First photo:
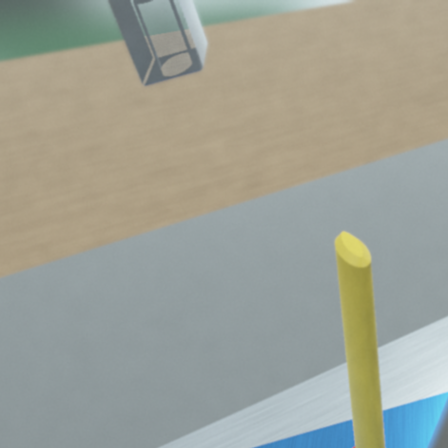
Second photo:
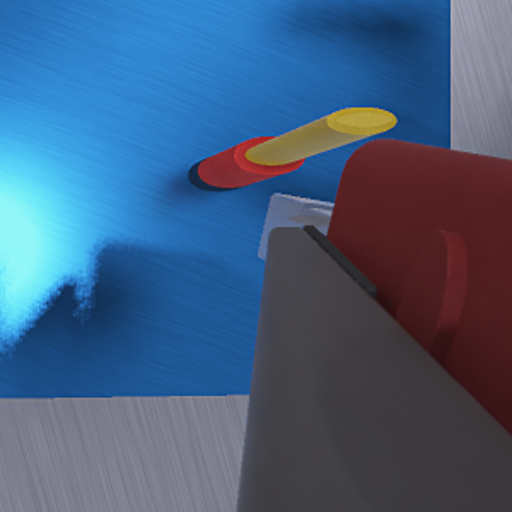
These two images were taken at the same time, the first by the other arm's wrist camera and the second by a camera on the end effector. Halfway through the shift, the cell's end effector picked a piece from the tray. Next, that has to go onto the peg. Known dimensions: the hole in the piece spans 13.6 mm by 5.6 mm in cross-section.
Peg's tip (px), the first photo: (351, 243)
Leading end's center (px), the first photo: (177, 64)
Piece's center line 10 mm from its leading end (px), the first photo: (154, 4)
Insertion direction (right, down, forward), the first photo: [0.05, 0.89, 0.44]
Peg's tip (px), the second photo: (364, 119)
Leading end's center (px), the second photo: (321, 234)
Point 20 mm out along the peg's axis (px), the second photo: (418, 99)
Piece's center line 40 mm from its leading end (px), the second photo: (461, 285)
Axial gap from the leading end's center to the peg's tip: 0.0295 m
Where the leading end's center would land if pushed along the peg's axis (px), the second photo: (258, 241)
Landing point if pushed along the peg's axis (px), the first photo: (206, 223)
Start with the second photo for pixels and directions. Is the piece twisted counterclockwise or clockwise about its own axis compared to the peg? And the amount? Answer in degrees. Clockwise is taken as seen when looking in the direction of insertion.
Clockwise, 10°
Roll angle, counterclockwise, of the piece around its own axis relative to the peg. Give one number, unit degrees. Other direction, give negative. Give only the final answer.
-10
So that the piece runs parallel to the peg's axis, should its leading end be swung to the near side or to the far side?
Near side
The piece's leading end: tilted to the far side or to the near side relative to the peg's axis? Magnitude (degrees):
Far side, 3°
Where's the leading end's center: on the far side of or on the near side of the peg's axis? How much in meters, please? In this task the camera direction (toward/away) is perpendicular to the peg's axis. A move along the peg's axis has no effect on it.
Near side, 0.0243 m
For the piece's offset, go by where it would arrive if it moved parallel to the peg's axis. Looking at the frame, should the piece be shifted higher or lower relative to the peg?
Higher
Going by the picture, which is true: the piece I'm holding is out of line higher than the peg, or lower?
lower
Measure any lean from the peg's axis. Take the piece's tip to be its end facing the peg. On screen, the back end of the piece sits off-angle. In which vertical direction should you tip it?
Up
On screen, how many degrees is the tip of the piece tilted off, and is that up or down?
10°, up
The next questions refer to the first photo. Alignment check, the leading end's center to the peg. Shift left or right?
Right
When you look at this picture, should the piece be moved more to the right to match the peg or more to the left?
right
